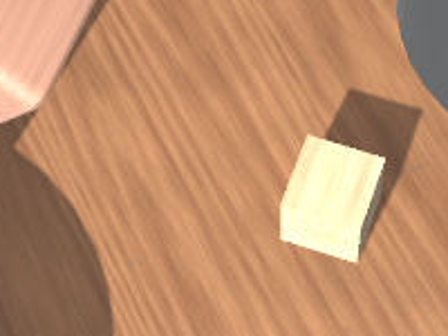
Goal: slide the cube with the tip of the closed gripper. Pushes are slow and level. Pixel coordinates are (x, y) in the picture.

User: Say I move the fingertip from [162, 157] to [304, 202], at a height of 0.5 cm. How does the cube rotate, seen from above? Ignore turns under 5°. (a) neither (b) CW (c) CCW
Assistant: a
